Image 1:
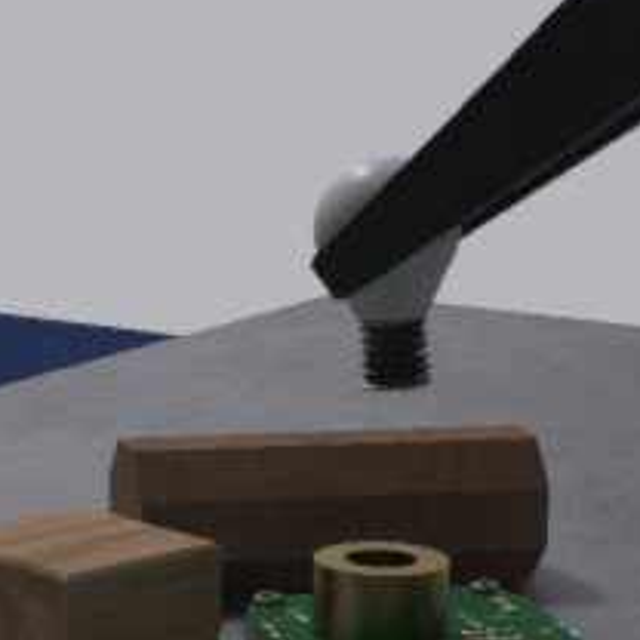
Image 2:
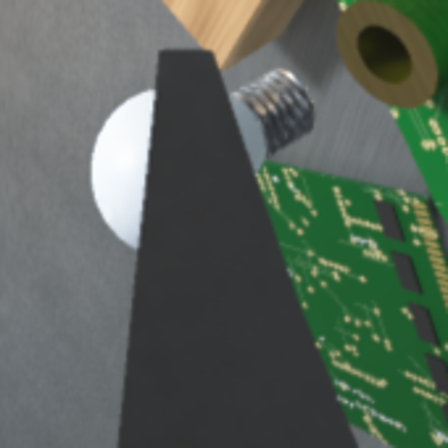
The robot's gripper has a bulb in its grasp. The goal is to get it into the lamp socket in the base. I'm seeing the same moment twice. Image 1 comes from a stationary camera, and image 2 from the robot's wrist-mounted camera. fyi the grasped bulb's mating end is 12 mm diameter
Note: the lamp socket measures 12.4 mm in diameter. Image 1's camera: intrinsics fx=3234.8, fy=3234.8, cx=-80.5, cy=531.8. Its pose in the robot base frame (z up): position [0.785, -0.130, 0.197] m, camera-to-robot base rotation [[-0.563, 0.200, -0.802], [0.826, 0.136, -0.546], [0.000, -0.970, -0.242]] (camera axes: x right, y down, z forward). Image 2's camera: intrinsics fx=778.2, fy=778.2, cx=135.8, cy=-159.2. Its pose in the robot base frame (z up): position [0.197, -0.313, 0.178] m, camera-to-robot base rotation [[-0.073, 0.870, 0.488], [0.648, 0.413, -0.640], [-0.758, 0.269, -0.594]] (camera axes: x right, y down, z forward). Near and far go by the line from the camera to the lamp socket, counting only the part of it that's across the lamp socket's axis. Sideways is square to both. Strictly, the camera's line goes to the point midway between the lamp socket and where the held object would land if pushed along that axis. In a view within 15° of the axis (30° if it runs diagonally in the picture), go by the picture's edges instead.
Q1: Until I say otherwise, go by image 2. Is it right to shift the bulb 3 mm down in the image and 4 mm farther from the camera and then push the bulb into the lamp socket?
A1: Not yet. Tilt the bulb's tail end 5 degrees down in the image and 3 degrees closer to the camera, pivoting on its leading end. Then make that move, and slide it straight in.
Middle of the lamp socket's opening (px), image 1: (381, 558)
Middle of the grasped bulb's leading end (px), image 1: (396, 385)
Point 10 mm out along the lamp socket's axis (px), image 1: (383, 500)
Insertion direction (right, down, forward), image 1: [0.00, 0.97, 0.24]
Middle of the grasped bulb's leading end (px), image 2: (292, 100)
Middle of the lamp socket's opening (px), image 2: (383, 54)
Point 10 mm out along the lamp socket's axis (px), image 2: (353, 77)
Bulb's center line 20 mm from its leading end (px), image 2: (202, 151)
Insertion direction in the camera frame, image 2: [0.76, -0.27, 0.59]
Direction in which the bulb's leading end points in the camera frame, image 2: [0.82, -0.24, 0.52]
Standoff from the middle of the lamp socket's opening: 29 mm
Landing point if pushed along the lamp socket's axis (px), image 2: (385, 31)
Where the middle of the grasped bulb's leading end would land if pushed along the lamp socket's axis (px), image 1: (390, 551)
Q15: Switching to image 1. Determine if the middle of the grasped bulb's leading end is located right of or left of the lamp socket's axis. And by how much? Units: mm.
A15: 1 mm right
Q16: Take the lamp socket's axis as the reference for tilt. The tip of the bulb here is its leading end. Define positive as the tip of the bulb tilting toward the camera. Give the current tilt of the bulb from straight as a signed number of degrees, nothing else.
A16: 2
